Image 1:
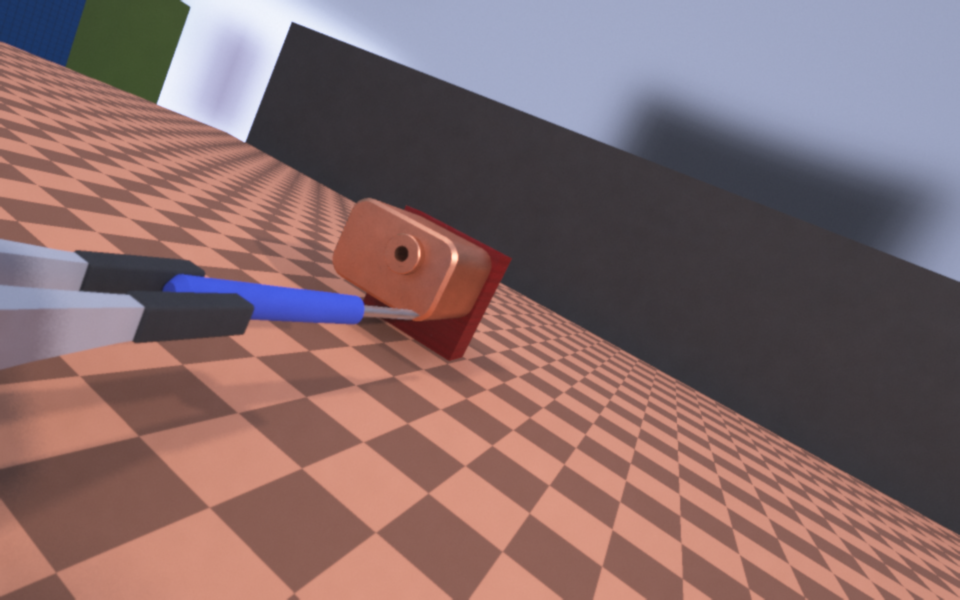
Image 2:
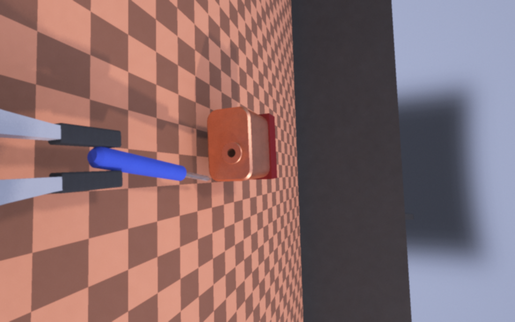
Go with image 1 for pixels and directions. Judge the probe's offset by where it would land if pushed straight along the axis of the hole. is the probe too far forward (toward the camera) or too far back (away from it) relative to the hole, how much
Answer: too far forward, 10.2 mm
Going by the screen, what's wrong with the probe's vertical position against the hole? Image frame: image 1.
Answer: It's low
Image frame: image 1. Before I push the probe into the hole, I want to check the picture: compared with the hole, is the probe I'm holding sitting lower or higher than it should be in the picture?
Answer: lower
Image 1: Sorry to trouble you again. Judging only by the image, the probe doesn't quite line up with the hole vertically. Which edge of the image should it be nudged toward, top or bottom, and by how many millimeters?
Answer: Top, 24.5 mm
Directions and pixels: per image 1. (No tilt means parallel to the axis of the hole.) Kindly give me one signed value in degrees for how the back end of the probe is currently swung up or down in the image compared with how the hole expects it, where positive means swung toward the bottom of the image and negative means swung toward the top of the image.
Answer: -4°
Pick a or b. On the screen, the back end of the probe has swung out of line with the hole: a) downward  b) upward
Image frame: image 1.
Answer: b
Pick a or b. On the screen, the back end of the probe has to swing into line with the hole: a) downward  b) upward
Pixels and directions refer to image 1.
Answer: a
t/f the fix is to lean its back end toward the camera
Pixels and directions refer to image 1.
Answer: true
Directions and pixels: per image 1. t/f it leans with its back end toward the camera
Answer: false
